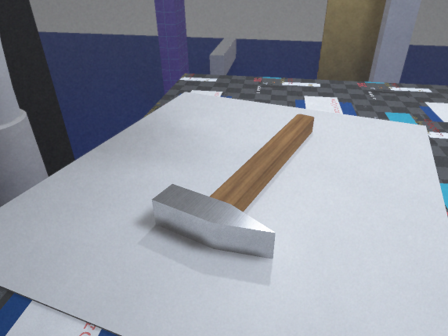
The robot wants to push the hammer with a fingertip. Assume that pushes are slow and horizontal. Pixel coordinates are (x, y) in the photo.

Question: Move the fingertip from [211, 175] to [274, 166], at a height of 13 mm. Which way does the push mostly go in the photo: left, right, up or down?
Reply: right

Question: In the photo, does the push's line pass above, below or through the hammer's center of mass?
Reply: Above it

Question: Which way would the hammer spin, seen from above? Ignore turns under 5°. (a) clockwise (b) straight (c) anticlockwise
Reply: a
